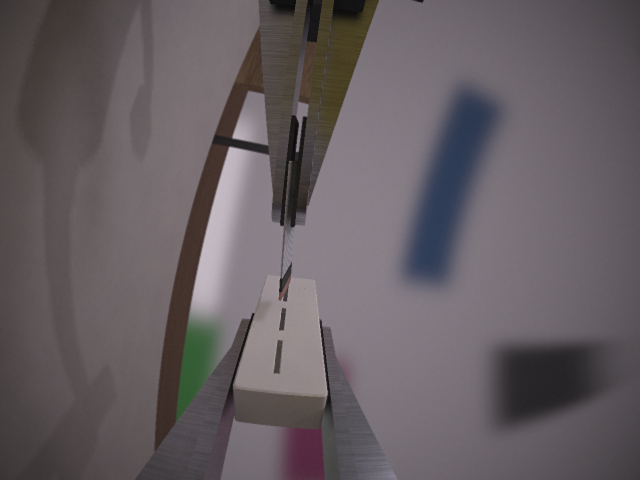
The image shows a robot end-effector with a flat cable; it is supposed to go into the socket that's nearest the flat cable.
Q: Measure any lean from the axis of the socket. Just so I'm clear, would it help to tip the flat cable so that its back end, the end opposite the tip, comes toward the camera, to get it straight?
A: No
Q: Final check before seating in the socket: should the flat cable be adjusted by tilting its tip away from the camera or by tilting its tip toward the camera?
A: It should be adjusted by tilting its tip 4° toward the camera.
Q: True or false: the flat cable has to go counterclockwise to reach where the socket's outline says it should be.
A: True.
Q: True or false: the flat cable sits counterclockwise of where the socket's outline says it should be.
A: False.
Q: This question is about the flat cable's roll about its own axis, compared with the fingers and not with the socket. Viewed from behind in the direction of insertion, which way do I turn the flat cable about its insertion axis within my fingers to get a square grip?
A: Anticlockwise
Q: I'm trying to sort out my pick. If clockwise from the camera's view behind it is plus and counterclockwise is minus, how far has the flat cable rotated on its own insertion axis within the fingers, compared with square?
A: 6°
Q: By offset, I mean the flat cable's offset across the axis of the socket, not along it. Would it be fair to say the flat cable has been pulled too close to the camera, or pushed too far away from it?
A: pushed
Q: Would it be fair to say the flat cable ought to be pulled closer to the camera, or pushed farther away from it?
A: pulled
